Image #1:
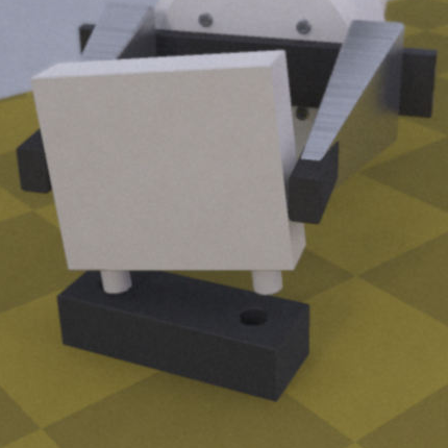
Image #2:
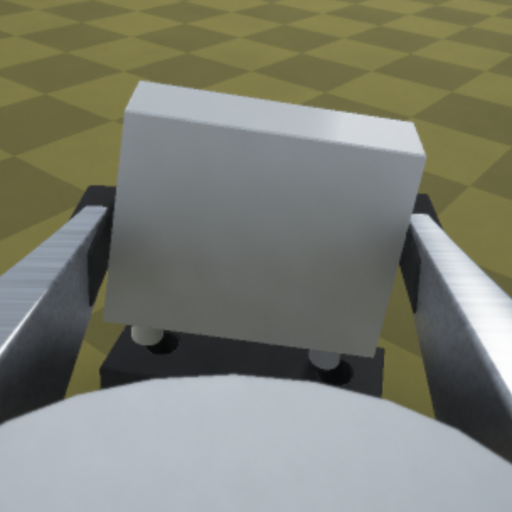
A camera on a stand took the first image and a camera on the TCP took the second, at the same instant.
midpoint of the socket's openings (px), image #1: x=181, y=299
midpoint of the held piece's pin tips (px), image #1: x=191, y=289
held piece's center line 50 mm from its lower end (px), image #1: x=165, y=115
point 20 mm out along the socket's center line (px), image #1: x=177, y=235
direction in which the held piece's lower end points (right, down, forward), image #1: [0.11, 0.94, 0.33]
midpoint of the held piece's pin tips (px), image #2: x=235, y=347
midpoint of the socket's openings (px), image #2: x=247, y=356
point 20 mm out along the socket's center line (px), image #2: x=250, y=285
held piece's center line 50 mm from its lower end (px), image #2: x=268, y=170
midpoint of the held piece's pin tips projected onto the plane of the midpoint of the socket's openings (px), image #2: x=235, y=358
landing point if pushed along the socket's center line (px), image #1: x=192, y=298

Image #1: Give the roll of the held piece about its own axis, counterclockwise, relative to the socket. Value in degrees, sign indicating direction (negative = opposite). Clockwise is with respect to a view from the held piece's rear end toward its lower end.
+11

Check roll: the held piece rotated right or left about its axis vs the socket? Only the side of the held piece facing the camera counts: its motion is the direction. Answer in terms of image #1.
right

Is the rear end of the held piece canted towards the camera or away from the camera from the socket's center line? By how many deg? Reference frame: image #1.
away, 6 degrees

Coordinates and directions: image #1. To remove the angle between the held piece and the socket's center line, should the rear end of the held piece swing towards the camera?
yes

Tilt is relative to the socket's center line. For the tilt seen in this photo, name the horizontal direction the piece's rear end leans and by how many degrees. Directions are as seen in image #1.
Left, 5°

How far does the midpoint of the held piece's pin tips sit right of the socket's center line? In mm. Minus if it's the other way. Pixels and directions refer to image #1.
+3

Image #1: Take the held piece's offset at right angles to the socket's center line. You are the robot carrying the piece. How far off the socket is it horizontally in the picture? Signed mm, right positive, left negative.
+3 mm

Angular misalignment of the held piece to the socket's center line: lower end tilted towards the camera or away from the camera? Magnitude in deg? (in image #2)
away, 4 degrees

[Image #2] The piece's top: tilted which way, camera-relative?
Toward the camera.

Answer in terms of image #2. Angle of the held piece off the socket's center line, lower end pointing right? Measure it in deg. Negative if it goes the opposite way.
-7

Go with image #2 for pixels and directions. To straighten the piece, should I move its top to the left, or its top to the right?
Top to the left

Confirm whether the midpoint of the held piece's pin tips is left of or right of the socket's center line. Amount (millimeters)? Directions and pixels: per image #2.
left, 3 mm

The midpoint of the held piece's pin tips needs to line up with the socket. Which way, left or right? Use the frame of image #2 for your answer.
right
